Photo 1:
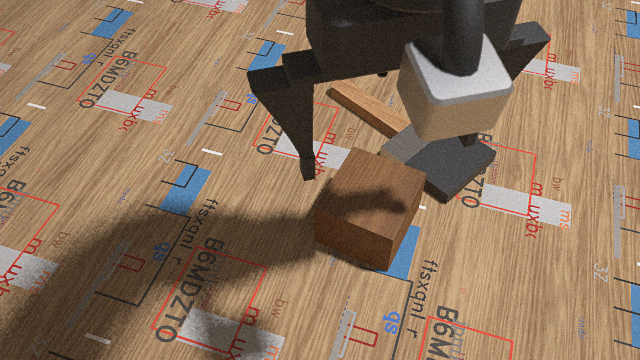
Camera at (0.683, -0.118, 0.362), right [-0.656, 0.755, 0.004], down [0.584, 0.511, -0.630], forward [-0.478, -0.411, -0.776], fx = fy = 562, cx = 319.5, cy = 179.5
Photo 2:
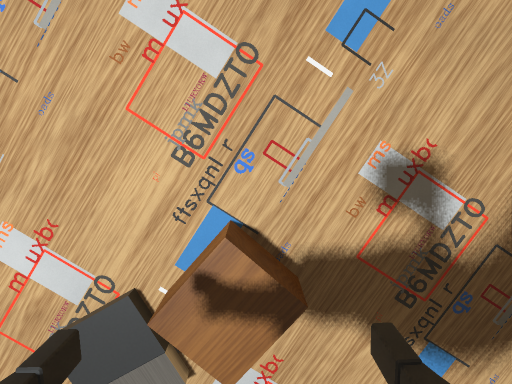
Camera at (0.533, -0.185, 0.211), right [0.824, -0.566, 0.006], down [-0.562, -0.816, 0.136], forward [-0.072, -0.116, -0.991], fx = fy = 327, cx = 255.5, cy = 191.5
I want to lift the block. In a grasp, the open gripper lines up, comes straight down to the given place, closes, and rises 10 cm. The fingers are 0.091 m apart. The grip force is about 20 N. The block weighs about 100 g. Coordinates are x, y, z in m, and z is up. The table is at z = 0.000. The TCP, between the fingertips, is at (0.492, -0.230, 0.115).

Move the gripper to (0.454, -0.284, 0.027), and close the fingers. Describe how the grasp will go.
It slips out as the fingers close.

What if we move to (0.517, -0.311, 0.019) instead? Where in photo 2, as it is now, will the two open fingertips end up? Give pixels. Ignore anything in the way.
(274, 329) and (418, 326)

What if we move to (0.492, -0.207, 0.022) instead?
(139, 219) and (293, 216)
